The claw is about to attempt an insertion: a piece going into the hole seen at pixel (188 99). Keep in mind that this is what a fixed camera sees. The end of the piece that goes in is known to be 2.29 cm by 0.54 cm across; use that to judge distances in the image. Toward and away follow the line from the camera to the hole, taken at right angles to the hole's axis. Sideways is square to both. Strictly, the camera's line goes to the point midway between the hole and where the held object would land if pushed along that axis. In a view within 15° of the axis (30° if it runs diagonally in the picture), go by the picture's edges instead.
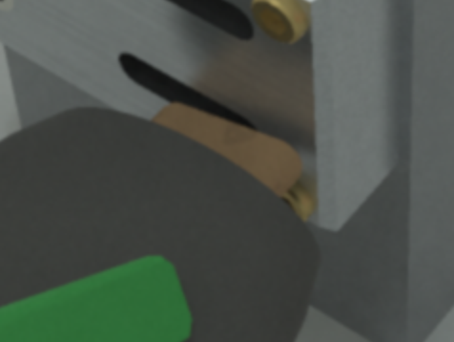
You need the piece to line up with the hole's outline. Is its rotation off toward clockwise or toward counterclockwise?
It's off toward counterclockwise.
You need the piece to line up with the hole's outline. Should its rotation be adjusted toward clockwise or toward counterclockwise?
It should be adjusted toward clockwise.
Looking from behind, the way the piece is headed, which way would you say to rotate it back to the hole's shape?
Clockwise.
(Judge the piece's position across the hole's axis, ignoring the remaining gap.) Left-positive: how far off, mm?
-7.4 mm
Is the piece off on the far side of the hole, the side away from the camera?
No
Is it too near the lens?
Yes
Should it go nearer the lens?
No
